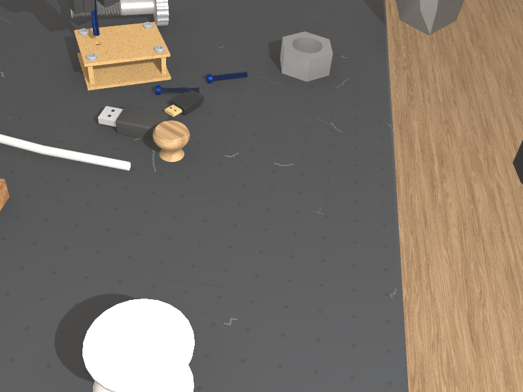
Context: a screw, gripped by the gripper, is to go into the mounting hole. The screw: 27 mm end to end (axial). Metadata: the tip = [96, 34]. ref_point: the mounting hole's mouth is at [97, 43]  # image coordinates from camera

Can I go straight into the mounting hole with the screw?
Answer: Yes. It's lined up and straight, so guide it straight in.
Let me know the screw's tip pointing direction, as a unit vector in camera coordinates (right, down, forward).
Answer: [-0.09, 0.73, 0.68]
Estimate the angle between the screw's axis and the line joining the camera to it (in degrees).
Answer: 61.3
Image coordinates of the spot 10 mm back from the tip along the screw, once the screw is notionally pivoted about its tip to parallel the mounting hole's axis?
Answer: [94, 19]
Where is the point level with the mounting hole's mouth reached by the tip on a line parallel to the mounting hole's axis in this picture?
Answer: [97, 43]
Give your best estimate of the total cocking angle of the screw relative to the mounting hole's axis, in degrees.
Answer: 0.5
